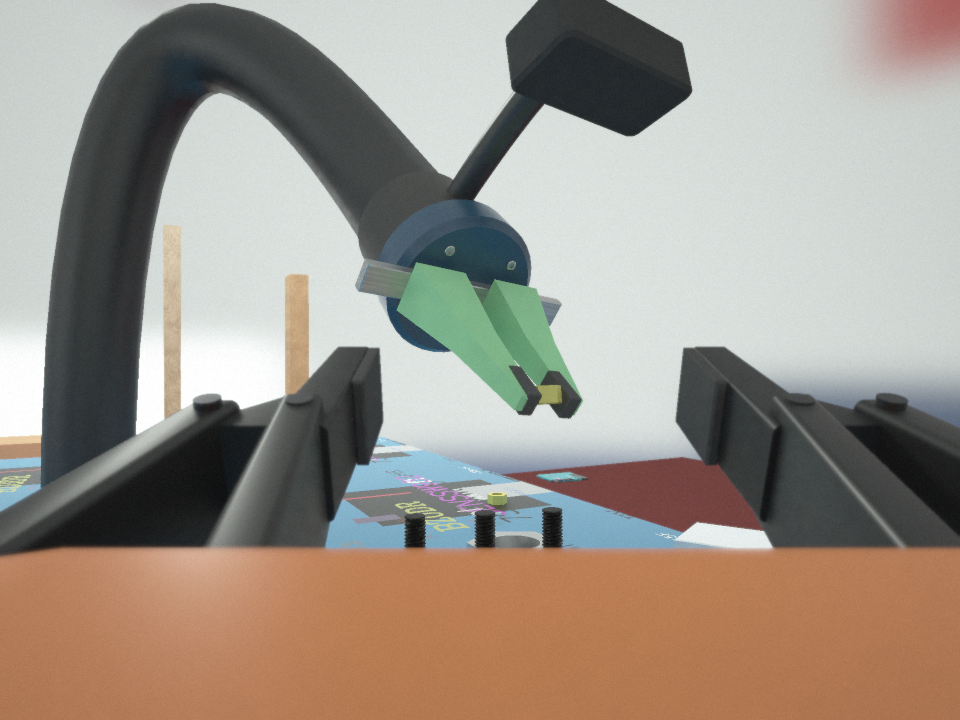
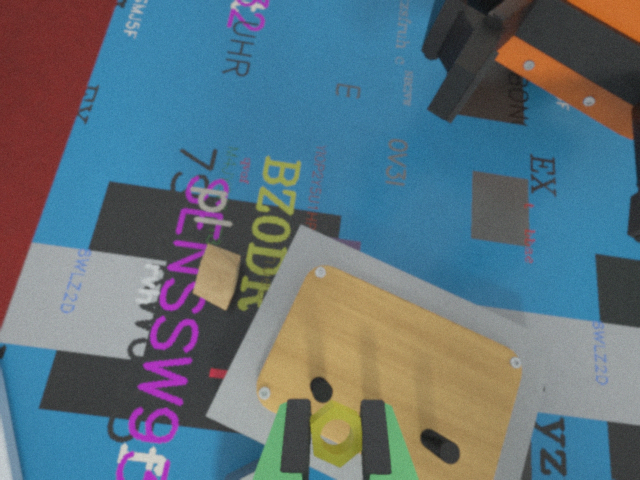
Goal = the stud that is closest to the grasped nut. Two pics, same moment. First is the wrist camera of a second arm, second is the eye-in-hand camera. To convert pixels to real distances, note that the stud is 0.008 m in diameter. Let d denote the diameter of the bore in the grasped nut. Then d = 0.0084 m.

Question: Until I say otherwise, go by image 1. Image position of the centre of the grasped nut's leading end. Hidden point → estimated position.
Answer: (543, 404)

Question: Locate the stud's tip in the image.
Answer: (552, 509)

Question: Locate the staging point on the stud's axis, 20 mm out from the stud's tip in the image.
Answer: (552, 456)

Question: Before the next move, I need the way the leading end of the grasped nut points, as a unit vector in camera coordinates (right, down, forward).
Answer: [0.07, 0.99, -0.10]

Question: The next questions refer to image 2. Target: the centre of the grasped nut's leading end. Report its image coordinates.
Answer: (334, 427)

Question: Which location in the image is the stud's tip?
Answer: (322, 392)

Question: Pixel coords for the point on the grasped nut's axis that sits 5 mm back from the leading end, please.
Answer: (336, 434)

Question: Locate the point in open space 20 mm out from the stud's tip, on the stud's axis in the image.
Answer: (327, 399)

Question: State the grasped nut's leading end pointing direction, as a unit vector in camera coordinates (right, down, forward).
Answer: [-0.07, 0.15, 0.99]

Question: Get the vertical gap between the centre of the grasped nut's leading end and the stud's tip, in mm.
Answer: 39 mm

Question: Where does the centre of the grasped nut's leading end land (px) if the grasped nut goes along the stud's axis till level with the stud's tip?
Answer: (323, 405)

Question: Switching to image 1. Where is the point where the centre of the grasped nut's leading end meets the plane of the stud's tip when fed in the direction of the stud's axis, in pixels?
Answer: (544, 506)

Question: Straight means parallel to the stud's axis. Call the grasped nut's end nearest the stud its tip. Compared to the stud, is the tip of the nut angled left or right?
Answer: Right.

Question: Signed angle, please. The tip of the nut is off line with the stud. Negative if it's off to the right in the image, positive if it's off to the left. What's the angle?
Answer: -4°

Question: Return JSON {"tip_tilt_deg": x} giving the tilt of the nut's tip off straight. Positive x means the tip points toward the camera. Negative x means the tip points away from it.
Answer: {"tip_tilt_deg": 5}

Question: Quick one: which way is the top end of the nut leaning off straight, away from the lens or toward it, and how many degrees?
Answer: Away from the lens, 5°

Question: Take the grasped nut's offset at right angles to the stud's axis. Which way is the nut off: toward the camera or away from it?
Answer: Away from the camera, 3 mm.
